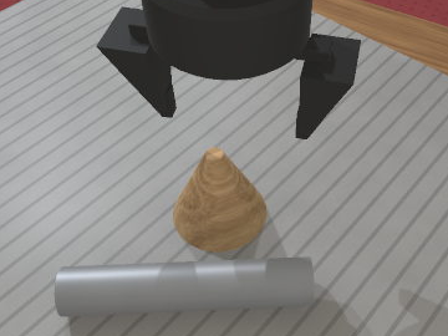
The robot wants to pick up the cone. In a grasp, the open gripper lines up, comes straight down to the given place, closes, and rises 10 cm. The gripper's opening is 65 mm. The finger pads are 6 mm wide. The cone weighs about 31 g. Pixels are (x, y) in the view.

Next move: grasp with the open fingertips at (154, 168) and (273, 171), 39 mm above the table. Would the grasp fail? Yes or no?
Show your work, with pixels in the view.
Way in: clear.
The fingers overlap it by 14 mm from their tips.
Width at the pads: 20 mm
Once gripped, the pads press on it about 25° from head-on.
Weight: about 31 g
Center of mass: (218, 196), 0 mm horizontally from the middle of where it's gripped
The pads can hold that.
Answer: No
